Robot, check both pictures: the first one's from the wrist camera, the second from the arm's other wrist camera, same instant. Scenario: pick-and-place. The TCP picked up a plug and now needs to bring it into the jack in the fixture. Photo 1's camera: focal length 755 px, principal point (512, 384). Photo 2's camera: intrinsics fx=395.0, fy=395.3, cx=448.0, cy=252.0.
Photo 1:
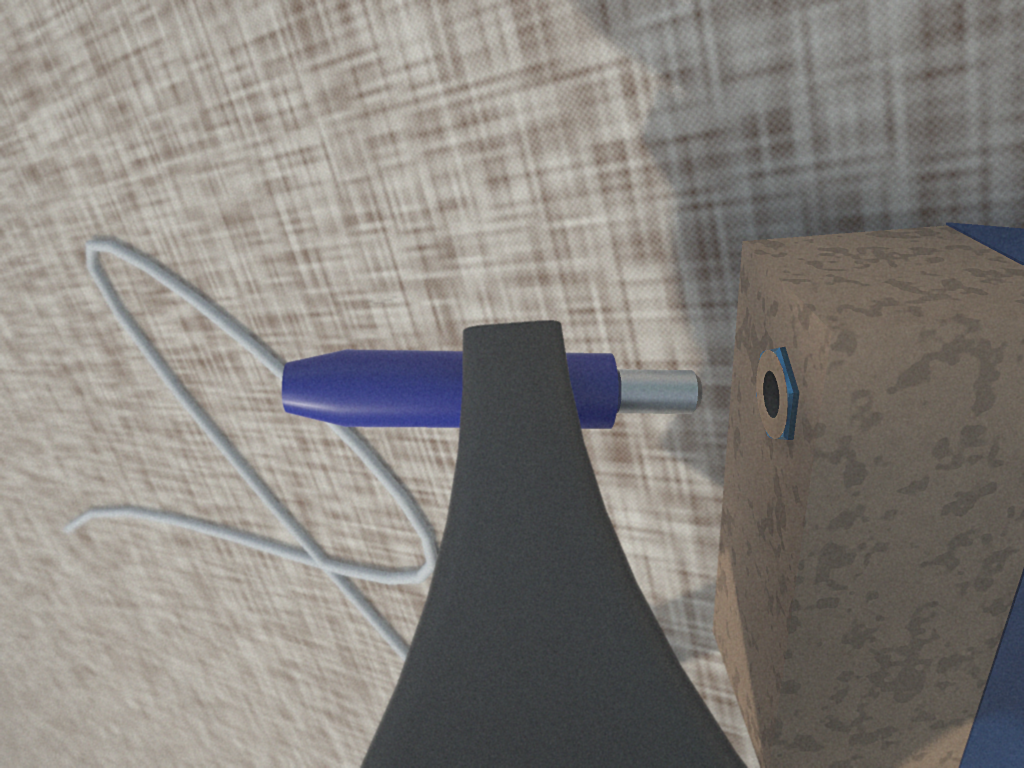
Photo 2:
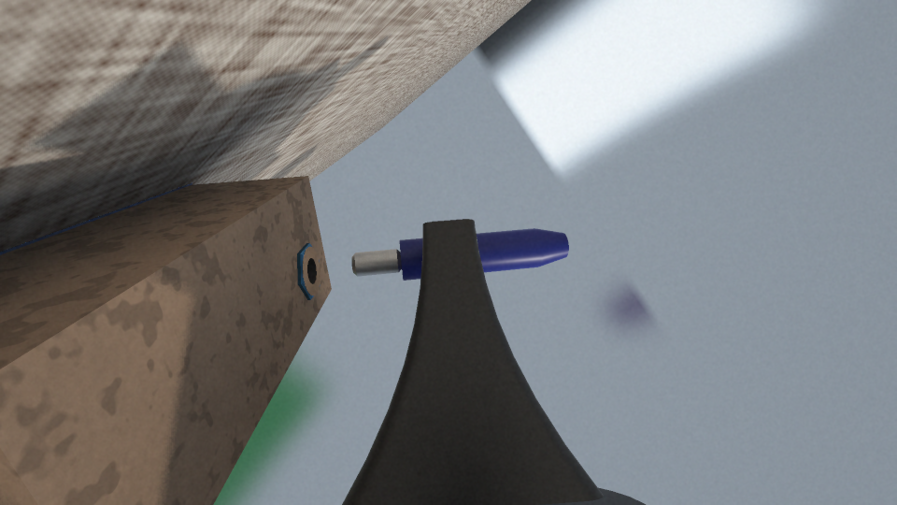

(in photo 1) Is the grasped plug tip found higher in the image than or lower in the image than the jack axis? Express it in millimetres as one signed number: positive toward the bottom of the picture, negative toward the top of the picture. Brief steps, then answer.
Tip at (697, 392), jack at (771, 394)
Gap along the axis ≈ 9.2 mm
Pushed straight in, it lands at (771, 386)
Its miss has a component of 7.8 px toward the top of the picture
Scale that way ≈ 8.02 px/mm
Offset = 7.8 / 8.02 = 1.0 mm
=> -1.0
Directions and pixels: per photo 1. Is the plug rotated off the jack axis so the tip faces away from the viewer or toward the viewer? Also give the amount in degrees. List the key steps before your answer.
If it were straight, the plug would be seen about 77° from end-on
It's seen about 72° from end-on
Its back end leans 77 - 72 = 5° toward the viewer, so its tip points away from the viewer
=> Away, 5 degrees
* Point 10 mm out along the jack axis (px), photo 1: (691, 400)
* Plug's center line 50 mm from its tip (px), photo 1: (289, 387)
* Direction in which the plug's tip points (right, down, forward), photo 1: [1.00, 0.01, 0.07]
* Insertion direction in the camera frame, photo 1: [1.00, -0.08, -0.01]
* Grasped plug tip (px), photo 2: (352, 264)
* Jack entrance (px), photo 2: (312, 271)
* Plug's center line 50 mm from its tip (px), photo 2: (562, 245)
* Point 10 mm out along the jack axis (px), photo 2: (355, 267)
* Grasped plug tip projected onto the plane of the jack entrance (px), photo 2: (312, 267)
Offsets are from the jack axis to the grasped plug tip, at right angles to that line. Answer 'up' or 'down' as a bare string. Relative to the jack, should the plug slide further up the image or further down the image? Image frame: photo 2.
down
